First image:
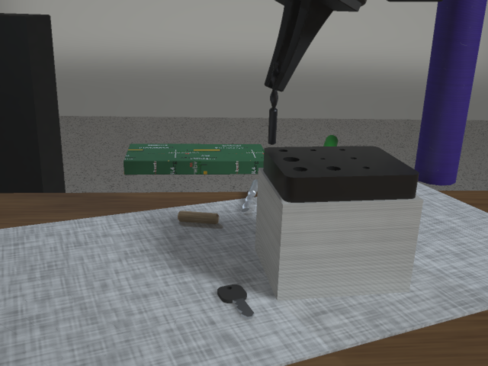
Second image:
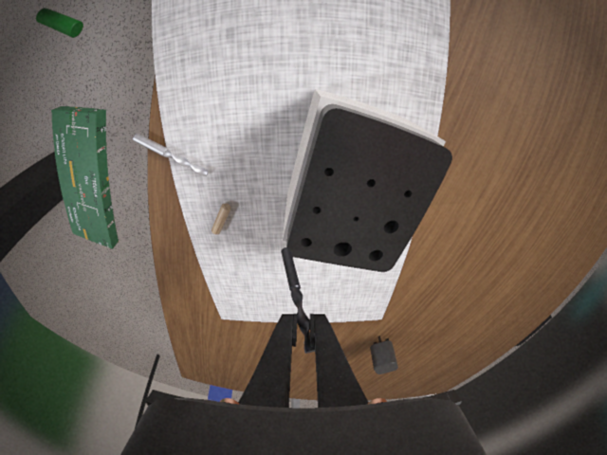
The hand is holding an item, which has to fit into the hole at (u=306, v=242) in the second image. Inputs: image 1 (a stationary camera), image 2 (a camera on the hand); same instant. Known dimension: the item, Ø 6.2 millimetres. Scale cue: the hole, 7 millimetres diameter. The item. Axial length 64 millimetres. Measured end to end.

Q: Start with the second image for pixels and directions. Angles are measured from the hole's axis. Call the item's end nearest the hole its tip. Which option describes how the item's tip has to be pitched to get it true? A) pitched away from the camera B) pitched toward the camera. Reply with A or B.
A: A
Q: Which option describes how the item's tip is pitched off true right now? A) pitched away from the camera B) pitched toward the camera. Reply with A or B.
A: B
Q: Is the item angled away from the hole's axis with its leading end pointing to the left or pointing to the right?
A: Left
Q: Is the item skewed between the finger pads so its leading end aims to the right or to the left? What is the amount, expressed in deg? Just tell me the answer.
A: Left, 13 deg
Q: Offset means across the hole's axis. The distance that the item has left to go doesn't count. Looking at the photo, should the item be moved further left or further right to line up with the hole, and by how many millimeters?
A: Further right, 12 mm
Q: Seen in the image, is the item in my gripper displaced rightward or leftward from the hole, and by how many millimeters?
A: Leftward, 12 mm
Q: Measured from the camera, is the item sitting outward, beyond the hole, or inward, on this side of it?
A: Outward
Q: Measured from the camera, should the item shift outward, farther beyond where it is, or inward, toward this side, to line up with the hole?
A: Inward
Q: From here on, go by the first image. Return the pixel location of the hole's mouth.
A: [283, 150]
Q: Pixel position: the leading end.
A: [271, 143]
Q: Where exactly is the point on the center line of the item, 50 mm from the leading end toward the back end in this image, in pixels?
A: [274, 81]
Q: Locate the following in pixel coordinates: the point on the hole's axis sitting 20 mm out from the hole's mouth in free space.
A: [284, 124]
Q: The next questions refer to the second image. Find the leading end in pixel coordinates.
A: [285, 250]
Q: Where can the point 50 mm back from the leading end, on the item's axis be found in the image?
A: [304, 325]
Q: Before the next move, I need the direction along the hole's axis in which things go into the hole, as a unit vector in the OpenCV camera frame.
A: [0.00, -0.58, 0.81]
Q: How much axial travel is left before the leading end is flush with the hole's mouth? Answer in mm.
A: 3 mm
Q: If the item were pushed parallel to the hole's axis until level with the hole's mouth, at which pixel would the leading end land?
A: [286, 246]
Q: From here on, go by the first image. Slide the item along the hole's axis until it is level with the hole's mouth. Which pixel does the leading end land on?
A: [271, 147]
